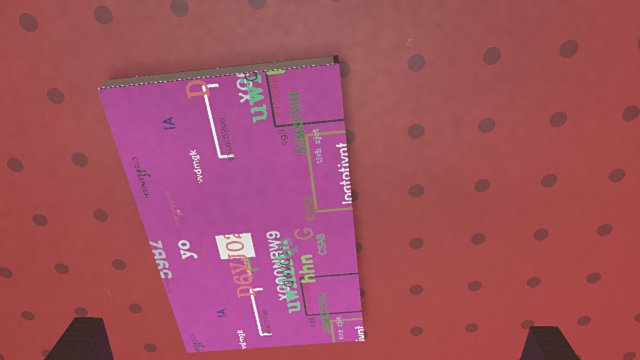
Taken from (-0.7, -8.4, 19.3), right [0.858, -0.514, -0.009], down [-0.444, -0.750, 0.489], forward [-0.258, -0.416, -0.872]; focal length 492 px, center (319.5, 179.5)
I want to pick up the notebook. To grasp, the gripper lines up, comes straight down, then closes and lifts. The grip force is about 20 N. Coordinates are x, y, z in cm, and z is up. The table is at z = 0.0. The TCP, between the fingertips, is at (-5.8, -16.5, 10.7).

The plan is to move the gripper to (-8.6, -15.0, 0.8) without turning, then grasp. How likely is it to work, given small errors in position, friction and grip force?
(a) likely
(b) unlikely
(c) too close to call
c

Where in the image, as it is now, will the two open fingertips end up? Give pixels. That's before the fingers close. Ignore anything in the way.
(126, 164) and (365, 169)

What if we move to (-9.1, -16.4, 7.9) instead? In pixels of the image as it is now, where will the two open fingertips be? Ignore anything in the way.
(64, 311) and (390, 317)
